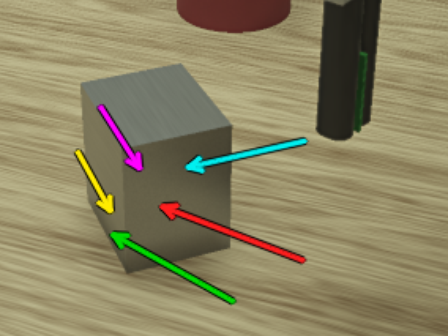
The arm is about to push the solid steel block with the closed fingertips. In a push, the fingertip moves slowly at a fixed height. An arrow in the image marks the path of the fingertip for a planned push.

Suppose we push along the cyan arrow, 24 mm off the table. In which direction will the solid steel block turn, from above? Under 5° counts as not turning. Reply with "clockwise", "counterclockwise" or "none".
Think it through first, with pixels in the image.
The push goes from (304, 141) to (188, 167).
In the image, it goes mostly left.
The center of mass is at (154, 165). Projected to the push's height, it's at (155, 174).
The push's line passes through the center of mass.
Pushing left, through the center of mass, slides it with almost no turn.
Answer: none
